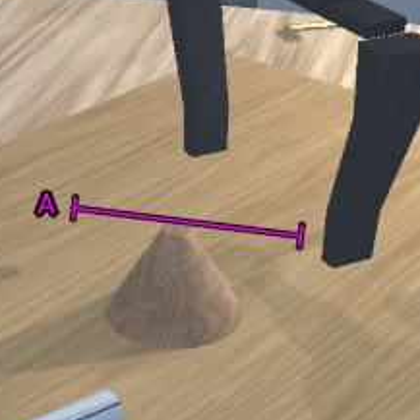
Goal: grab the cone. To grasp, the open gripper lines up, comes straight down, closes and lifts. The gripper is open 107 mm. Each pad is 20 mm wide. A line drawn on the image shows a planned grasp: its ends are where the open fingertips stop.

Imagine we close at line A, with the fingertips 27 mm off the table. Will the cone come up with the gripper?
No
